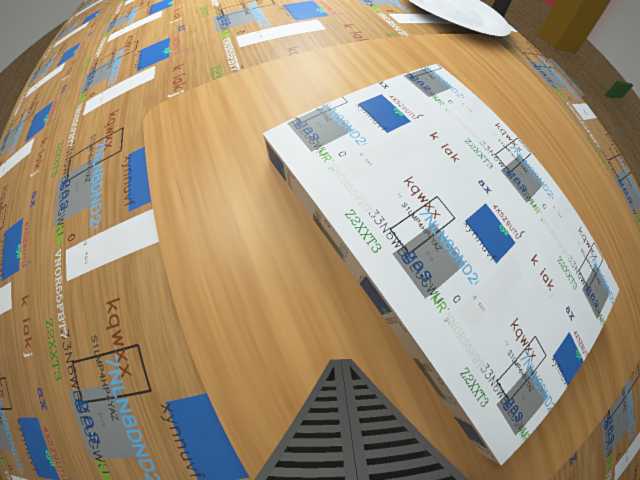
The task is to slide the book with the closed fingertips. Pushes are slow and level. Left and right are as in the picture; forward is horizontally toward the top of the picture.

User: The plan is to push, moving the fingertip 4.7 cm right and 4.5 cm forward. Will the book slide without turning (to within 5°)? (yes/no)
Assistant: yes

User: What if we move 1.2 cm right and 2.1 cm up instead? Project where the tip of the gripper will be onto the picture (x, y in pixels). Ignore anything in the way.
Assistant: (377, 380)

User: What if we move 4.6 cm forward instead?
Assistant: (339, 271)

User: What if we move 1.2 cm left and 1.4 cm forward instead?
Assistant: (311, 342)

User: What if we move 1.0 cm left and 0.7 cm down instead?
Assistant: (315, 372)
